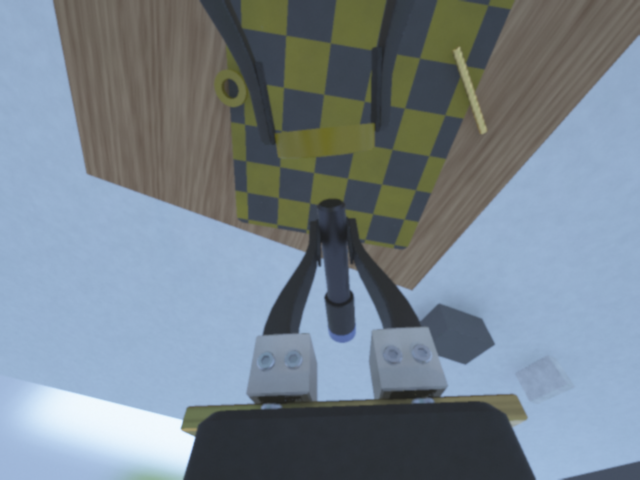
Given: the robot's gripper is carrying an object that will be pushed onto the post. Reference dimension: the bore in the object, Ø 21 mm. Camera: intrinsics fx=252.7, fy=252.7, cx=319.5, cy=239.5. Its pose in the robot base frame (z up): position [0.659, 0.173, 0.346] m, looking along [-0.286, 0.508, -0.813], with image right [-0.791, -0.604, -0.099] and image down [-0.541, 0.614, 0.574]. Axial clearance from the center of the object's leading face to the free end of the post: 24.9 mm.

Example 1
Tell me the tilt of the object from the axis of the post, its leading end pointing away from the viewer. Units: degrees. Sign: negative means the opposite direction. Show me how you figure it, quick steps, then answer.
If it were straight, the object would be seen about 77° from end-on
It's seen about 86° from end-on
Its back end leans 86 - 77 = 9° away from the viewer, so its leading end points toward the viewer
Final answer: -9

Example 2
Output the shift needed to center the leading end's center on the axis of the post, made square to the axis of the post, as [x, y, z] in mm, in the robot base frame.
[0.2, 0.6, -6.2]

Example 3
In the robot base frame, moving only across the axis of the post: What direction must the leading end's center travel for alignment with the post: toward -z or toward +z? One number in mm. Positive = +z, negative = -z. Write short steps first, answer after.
Move to the right ≈ 0.1 mm, along [-0.72, -0.68, -0.11]
Move away from the viewer ≈ 6.3 mm, along [0.05, 0.10, -0.99]
z: 0.1 × -0.11 + 6.3 × -0.99 = -6.2 mm
Final answer: -6.2

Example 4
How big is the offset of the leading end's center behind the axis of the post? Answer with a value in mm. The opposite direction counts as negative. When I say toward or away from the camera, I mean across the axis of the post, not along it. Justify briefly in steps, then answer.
Leading end at [325, 152], post at [330, 202]
Gap along the axis ≈ 24.9 mm
Pushed straight on, it lands at [331, 208]
Its miss has a component of 5.6 px toward the viewer
Scale that way ≈ 0.9 px/mm
Offset = 5.6 / 0.9 = 6.2 mm
Final answer: -6.2

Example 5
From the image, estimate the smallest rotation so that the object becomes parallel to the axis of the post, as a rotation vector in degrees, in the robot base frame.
[-7, -6, 0]

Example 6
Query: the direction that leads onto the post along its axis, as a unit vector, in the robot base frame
[-0.69, 0.72, 0.04]
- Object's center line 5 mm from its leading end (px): [324, 138]
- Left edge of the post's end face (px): [319, 203]
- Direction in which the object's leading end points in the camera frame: [0.09, 0.92, 0.39]
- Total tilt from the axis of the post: 9°
